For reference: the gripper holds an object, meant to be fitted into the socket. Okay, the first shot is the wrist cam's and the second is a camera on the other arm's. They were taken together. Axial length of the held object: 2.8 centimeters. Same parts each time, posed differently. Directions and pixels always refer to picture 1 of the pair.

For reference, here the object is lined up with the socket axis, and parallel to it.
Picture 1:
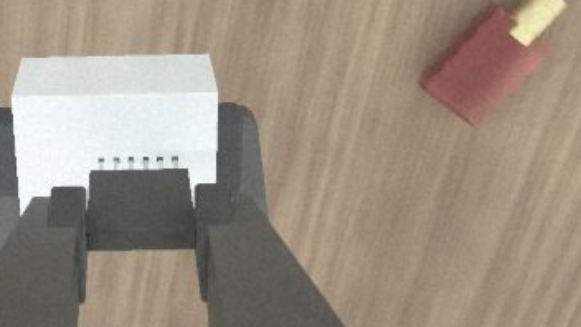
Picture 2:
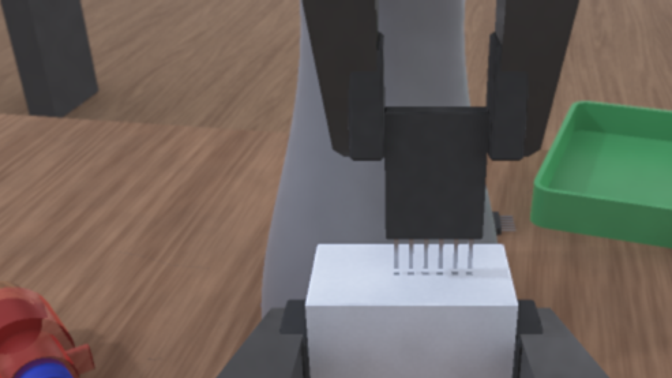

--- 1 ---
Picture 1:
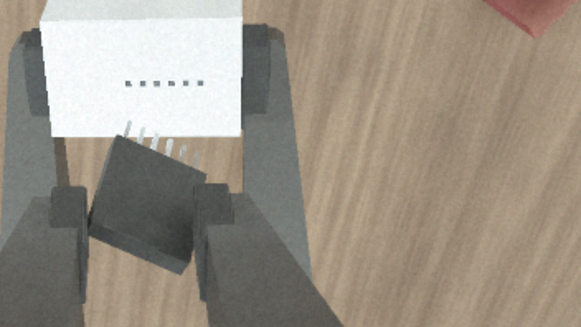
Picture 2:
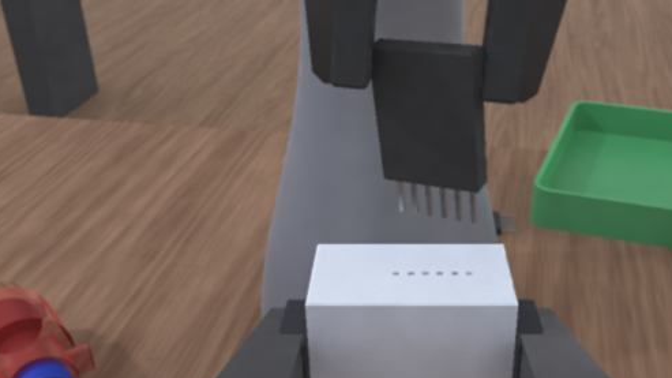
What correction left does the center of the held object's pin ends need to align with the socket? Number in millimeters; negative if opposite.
0.9
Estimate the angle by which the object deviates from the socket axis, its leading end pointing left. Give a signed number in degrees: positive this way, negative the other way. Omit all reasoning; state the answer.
-5
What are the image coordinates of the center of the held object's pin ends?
x=163, y=137
